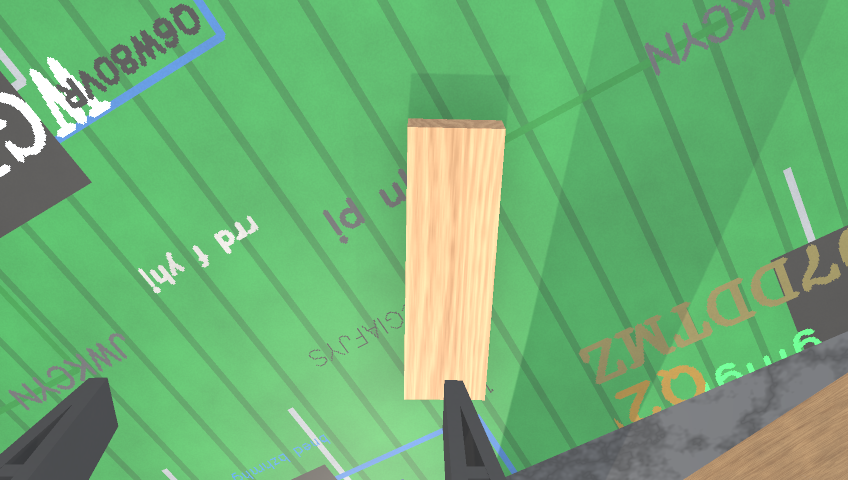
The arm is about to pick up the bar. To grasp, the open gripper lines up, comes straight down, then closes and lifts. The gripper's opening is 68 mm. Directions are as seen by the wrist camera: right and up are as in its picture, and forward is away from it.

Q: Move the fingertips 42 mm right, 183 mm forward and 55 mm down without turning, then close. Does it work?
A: No
